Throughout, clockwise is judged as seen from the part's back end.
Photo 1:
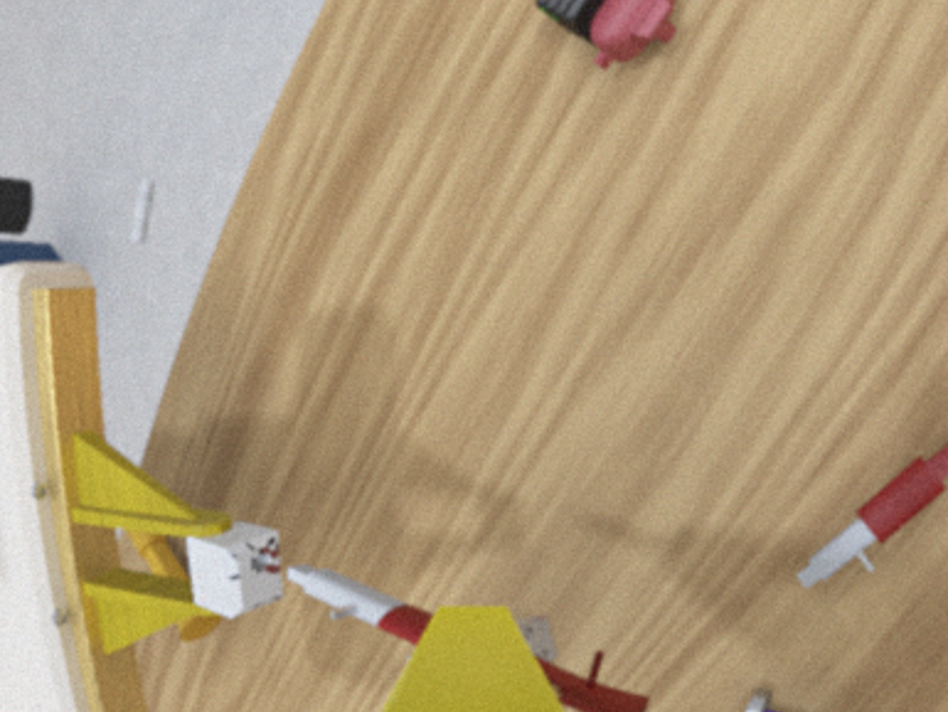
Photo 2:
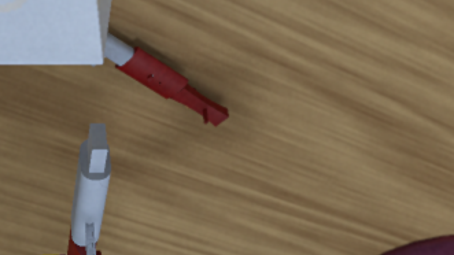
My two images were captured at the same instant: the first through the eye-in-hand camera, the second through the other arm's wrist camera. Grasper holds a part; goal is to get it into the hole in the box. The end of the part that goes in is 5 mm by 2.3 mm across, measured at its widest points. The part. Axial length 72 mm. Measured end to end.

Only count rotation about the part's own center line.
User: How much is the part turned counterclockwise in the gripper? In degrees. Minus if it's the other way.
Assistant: -9
